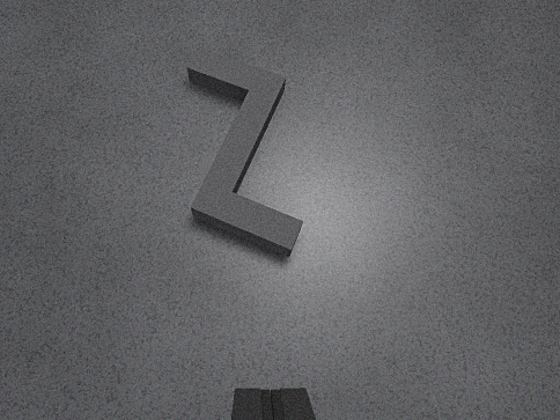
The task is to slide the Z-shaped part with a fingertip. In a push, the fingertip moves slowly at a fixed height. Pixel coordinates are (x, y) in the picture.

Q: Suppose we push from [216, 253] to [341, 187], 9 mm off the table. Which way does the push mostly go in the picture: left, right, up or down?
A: right

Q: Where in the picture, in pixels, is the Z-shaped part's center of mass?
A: [240, 144]

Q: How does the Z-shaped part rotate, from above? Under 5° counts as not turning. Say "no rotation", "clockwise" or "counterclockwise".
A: counterclockwise
